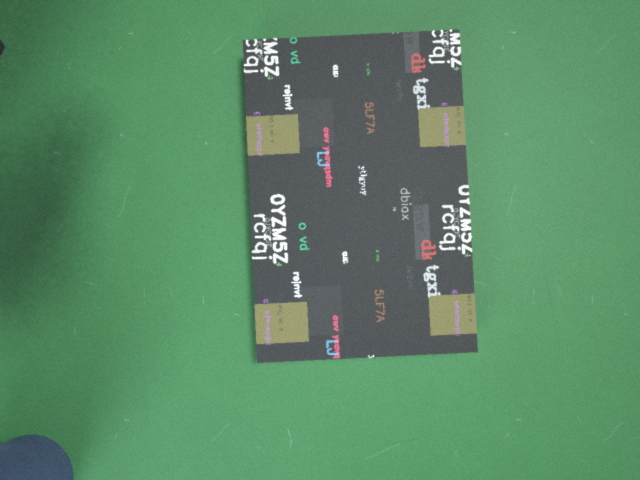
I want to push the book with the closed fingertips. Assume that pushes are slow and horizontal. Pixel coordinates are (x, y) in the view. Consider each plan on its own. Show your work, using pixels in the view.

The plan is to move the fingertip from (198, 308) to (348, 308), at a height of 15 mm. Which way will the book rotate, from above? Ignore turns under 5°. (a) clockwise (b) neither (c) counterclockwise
Center of mass: (357, 196)
Looking along the push, its line passes 68 mm right of the center of mass.
Pushing on the right turns it counterclockwise.
Answer: c

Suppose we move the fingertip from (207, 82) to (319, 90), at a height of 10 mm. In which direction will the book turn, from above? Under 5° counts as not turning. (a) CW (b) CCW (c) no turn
Center of mass: (357, 196)
Looking along the push, its line passes 65 mm left of the center of mass.
Pushing on the left turns it clockwise.
Answer: a
